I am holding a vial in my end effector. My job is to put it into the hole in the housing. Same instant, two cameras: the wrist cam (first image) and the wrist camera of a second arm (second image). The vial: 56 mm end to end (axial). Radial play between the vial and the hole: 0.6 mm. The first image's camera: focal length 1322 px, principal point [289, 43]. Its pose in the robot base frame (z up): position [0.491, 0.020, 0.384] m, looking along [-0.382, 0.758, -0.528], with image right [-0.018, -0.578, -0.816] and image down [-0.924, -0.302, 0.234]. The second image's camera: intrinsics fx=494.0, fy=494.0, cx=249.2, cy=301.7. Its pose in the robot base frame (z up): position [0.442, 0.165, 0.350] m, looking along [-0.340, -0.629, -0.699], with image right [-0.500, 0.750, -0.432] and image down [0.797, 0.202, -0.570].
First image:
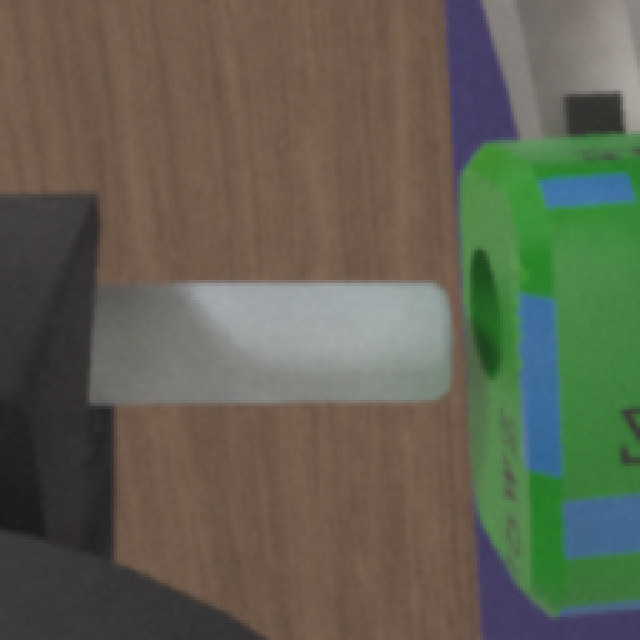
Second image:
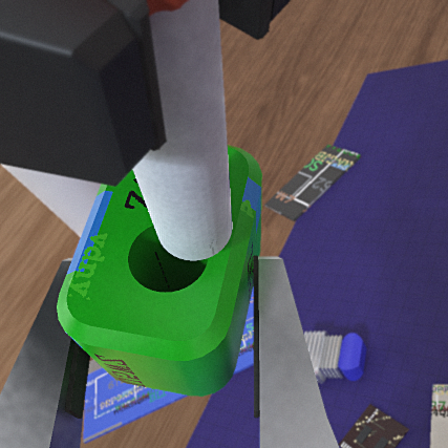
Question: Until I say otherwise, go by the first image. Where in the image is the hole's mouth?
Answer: [485, 313]

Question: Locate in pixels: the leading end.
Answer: [442, 340]

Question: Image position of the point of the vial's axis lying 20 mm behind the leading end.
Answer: [249, 342]

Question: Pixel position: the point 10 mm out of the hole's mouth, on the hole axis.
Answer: [387, 321]

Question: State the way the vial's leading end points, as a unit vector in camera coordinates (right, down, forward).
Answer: [1.00, 0.01, 0.07]

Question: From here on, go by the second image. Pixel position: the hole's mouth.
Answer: [168, 255]

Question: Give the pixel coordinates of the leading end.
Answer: [195, 229]

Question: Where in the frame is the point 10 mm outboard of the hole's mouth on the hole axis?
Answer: [157, 222]

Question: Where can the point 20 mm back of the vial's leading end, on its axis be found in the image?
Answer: [178, 151]

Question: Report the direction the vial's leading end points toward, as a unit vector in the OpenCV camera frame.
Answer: [0.00, 0.34, 0.94]

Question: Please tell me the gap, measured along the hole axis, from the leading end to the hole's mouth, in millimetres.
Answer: 3.6

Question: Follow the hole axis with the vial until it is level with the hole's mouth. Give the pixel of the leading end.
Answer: [197, 240]

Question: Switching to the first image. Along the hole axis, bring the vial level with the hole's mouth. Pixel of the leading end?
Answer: [476, 338]

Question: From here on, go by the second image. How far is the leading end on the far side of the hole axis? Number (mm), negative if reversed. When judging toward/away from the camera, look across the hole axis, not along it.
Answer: 1.4

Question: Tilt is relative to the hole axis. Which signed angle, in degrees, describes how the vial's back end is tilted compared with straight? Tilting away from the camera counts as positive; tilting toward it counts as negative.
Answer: -4°

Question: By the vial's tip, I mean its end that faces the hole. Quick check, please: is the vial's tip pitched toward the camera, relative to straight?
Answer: No
